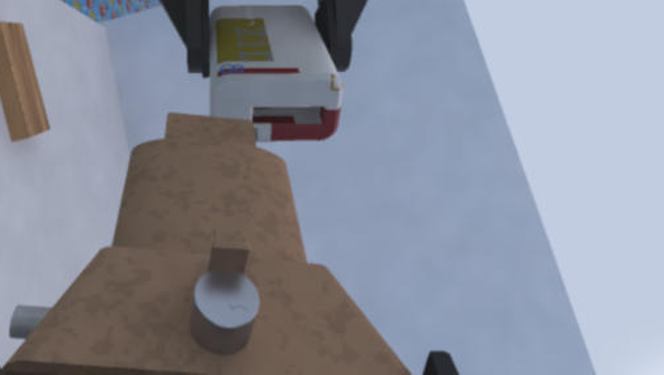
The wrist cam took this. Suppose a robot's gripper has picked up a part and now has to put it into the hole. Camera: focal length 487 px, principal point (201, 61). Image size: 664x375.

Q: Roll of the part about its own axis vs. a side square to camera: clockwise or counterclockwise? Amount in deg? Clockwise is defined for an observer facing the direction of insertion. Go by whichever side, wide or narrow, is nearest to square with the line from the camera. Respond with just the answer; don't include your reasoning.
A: clockwise, 7°
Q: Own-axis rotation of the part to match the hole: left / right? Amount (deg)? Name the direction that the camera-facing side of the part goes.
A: left, 7°
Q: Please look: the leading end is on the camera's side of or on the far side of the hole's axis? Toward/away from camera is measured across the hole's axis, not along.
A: camera's side
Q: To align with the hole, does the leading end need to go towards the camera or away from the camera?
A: away
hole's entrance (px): (288, 116)
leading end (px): (208, 124)
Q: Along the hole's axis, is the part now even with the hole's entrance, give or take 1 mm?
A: no
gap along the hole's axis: 21.8 mm
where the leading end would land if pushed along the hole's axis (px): (208, 75)
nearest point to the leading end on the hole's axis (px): (301, 170)
